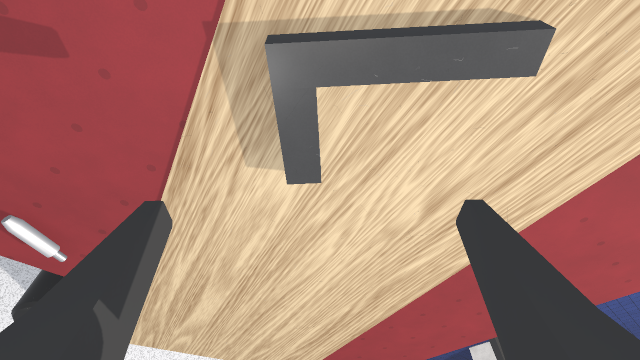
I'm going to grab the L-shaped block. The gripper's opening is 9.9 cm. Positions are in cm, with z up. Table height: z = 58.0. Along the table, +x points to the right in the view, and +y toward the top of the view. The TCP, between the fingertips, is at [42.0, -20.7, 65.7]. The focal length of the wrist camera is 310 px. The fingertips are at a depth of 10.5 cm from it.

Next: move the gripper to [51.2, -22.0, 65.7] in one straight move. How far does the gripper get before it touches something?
All the way

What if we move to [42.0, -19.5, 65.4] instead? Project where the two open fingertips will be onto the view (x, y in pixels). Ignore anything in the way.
[158, 179] and [468, 178]
